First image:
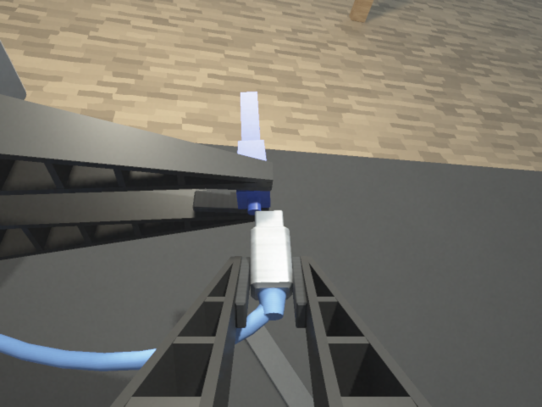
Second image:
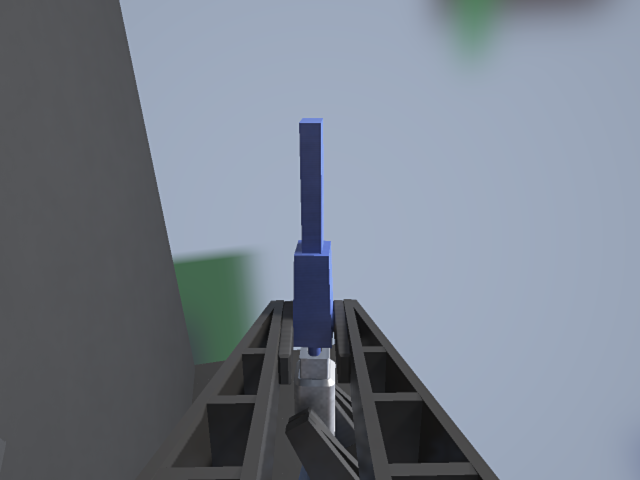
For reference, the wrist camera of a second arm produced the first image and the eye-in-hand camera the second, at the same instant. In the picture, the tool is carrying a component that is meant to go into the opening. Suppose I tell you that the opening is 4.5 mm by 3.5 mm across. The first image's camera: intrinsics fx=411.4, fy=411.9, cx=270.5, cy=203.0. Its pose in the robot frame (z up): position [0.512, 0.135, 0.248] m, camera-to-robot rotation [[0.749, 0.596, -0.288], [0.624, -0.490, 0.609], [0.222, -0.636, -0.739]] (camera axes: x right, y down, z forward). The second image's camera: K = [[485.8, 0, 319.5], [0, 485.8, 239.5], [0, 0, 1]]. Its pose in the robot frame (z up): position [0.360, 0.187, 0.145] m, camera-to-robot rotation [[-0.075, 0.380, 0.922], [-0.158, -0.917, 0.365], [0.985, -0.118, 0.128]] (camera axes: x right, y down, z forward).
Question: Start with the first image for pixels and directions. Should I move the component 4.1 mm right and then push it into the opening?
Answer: Yes. It's already straight, so go ahead.
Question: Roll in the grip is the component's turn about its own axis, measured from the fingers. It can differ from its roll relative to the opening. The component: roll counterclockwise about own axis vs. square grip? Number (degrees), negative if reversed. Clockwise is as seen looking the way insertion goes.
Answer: -5
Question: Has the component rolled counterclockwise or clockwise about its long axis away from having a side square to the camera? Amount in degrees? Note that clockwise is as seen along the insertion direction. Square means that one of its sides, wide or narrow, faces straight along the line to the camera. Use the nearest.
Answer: Can't tell exactly from this view: probably between 10° clockwise and 21° counterclockwise. A closer look or another angle would help.
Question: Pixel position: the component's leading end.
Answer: (254, 212)
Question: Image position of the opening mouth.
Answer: (268, 217)
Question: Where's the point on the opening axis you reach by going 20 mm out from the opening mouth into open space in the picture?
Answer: (266, 166)
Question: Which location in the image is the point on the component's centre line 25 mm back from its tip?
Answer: (251, 150)
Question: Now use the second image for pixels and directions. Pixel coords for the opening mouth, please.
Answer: (314, 349)
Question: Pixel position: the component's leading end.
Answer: (314, 351)
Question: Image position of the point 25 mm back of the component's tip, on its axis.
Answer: (313, 253)
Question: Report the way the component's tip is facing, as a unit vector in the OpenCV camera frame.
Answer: [0.01, 0.93, 0.37]
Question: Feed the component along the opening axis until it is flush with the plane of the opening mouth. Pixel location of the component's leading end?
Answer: (314, 359)
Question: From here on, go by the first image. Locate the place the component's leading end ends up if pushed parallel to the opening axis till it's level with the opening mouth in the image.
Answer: (254, 217)
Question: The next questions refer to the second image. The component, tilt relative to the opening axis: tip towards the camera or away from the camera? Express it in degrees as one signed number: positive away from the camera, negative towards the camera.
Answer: 1
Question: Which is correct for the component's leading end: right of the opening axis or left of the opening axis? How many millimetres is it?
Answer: 0.1 mm left
